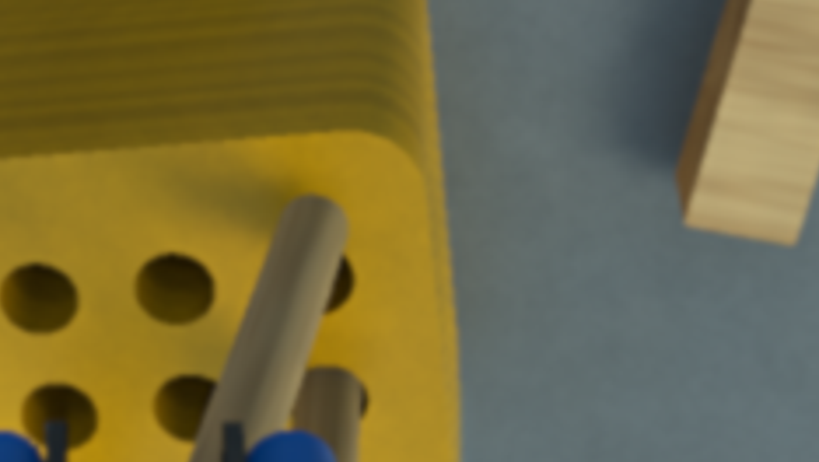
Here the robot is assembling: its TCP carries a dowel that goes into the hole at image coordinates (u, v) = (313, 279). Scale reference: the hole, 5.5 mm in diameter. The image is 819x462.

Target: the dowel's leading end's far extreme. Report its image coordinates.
[312, 255]
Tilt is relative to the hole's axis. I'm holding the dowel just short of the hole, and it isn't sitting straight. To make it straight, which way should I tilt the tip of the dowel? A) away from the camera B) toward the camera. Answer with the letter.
A
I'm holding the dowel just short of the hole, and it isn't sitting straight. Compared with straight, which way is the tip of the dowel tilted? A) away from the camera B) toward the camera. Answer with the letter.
B
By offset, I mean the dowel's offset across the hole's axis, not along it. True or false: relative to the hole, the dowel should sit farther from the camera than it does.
True
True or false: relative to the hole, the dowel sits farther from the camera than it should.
False
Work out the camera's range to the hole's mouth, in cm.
16.3 cm
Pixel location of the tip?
[314, 225]
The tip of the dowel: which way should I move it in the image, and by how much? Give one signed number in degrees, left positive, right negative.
7.1°
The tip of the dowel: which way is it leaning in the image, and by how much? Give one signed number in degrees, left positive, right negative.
-7.1°
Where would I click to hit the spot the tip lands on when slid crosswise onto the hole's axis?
[313, 282]
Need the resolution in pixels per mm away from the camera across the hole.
13.3
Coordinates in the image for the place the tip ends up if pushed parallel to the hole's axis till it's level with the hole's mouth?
[314, 222]
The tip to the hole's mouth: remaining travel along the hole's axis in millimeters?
0.5 mm
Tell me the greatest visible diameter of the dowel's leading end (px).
70 px
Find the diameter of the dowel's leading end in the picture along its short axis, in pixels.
59 px
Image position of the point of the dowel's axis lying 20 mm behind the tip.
[256, 390]
